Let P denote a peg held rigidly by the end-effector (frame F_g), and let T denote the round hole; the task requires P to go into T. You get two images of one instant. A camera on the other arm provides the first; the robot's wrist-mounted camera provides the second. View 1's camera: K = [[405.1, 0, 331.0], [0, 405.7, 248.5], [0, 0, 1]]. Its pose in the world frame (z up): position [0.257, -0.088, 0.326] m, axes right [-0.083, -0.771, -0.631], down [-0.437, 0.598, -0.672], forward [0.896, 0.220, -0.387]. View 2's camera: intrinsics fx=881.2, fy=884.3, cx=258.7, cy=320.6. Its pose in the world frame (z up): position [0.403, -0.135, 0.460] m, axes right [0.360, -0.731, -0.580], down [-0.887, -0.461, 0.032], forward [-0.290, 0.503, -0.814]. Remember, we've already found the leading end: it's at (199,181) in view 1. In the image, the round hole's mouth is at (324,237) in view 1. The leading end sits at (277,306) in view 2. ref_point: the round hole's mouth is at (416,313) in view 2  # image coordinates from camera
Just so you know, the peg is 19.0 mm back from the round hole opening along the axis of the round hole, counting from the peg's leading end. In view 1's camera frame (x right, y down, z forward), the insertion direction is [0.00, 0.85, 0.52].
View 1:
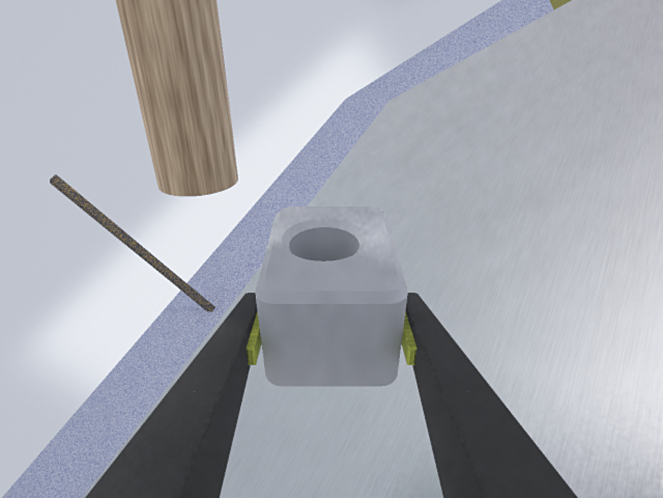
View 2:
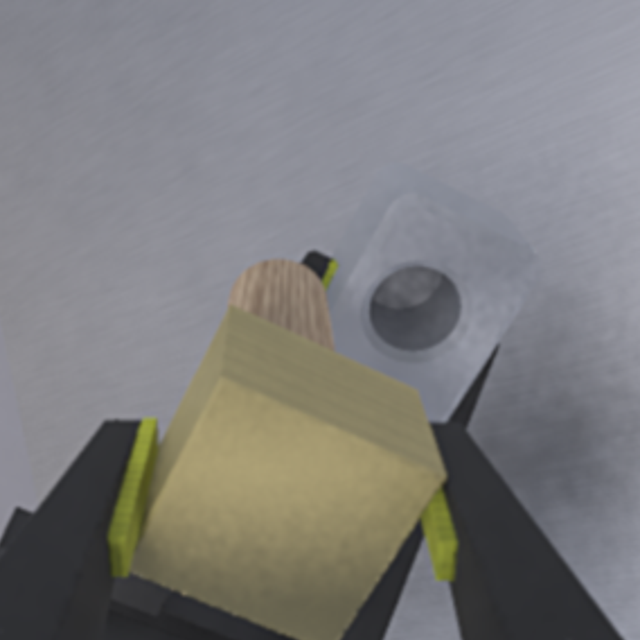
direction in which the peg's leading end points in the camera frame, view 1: [0.00, 0.87, 0.50]
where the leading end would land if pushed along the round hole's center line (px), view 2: (278,272)
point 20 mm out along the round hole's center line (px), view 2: (430,352)
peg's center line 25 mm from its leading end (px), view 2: (278,360)
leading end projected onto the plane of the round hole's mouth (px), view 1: (210,246)
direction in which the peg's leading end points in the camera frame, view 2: [0.02, -0.38, 0.93]
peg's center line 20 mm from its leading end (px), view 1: (184,97)
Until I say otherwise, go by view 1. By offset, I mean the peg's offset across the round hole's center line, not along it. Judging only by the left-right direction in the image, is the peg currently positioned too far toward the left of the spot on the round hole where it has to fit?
Yes
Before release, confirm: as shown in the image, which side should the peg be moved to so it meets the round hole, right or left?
Right
